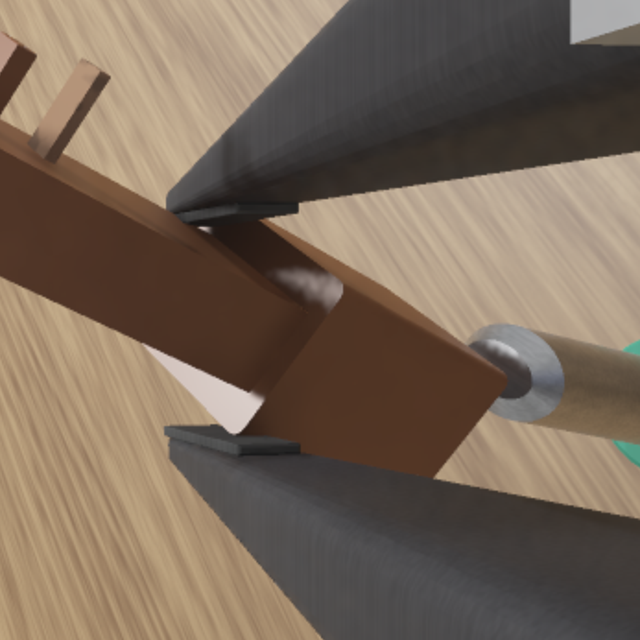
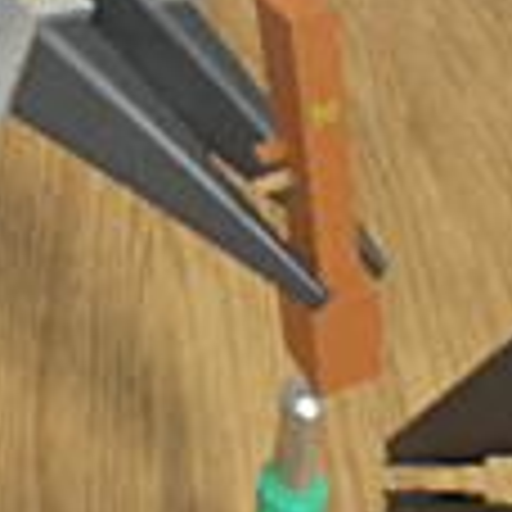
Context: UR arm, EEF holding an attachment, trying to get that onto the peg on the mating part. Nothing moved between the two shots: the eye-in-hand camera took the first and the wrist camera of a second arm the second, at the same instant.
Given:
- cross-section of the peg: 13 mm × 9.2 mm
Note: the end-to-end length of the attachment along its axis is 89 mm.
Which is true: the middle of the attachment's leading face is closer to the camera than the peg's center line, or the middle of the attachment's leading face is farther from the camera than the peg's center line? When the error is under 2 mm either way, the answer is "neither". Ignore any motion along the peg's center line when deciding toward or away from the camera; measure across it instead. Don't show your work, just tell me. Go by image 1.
farther
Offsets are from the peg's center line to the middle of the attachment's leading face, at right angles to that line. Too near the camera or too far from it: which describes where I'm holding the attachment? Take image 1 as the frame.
Too far from it.
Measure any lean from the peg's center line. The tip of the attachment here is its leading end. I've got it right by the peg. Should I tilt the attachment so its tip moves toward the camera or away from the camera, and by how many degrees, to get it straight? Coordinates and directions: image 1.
Tip toward the camera, 3°
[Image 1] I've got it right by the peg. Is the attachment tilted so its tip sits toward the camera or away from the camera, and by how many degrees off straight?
Tip away from the camera, 3°
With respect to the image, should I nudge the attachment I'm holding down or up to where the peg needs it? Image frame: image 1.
up
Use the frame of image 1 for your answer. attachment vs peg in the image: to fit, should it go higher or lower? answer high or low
high
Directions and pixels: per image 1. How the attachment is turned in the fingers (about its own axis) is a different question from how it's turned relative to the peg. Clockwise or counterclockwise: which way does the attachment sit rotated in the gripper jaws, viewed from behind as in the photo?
Clockwise
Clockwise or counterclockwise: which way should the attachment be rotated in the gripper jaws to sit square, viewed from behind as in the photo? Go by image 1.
Counterclockwise
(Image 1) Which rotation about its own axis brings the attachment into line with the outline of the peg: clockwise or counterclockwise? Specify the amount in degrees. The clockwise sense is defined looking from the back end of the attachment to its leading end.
3° counterclockwise
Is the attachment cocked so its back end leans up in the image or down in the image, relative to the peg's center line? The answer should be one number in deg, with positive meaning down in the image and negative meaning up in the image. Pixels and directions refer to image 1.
-11
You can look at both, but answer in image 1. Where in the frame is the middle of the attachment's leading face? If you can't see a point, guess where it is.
(393, 393)
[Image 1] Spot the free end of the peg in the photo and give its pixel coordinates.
(497, 369)
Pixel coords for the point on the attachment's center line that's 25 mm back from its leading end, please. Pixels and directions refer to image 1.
(228, 309)
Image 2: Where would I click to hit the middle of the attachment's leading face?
(333, 359)
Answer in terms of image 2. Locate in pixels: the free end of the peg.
(302, 389)
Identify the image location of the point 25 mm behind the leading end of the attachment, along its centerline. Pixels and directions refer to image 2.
(324, 273)
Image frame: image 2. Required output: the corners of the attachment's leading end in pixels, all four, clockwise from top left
(282, 344), (345, 320), (385, 374), (319, 400)
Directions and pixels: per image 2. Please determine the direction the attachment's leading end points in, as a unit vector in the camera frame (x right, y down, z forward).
[0.18, 0.63, 0.75]
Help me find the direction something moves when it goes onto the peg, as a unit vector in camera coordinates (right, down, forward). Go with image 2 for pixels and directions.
[0.01, 0.71, 0.71]
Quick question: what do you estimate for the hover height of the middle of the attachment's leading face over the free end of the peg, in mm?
9
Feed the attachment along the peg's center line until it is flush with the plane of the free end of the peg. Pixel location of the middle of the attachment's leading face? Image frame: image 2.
(329, 389)
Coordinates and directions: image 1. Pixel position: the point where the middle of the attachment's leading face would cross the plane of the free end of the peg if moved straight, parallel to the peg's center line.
(453, 405)
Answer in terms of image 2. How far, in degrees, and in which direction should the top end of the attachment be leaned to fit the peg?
9° to the right
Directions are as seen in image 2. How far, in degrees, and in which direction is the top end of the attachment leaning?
9° to the left
